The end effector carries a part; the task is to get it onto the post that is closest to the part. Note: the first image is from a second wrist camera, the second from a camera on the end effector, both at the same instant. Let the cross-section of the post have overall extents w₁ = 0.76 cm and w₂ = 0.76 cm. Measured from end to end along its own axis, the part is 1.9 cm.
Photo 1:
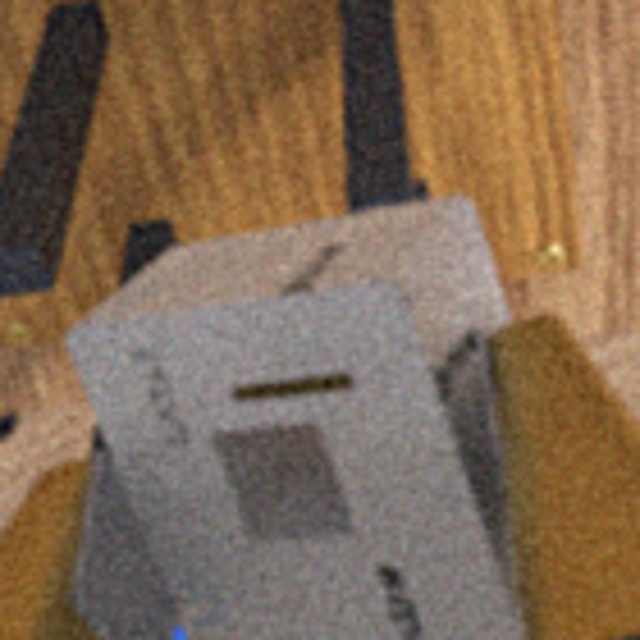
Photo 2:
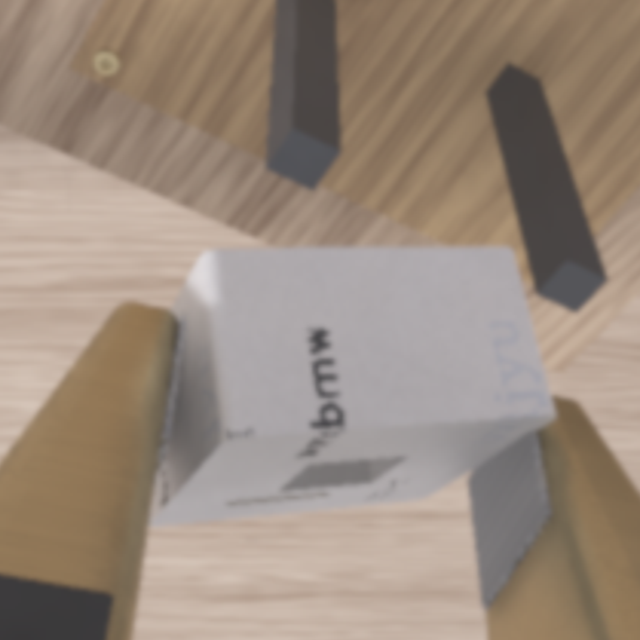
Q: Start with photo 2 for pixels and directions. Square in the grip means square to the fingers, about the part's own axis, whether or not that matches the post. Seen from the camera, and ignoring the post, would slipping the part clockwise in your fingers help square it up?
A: No
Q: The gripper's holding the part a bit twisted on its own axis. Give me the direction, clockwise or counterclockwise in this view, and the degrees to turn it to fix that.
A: Counterclockwise, 3.6°
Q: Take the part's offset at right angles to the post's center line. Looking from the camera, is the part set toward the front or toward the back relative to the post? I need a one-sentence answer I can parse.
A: It is set toward the back.
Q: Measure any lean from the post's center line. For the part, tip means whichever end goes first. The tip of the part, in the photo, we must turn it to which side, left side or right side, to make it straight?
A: right
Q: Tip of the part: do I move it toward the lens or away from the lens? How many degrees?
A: Away from the lens, 27.4°
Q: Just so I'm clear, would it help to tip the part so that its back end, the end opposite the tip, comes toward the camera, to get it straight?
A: Yes
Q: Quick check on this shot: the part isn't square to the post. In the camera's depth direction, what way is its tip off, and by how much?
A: Toward the camera, 27.4°
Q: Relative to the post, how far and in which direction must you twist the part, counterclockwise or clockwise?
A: Twist it 13.3° clockwise.
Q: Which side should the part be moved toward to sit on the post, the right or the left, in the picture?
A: left
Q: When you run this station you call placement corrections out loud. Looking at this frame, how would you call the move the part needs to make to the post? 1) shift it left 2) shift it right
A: 1
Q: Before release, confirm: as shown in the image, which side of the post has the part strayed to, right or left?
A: Right
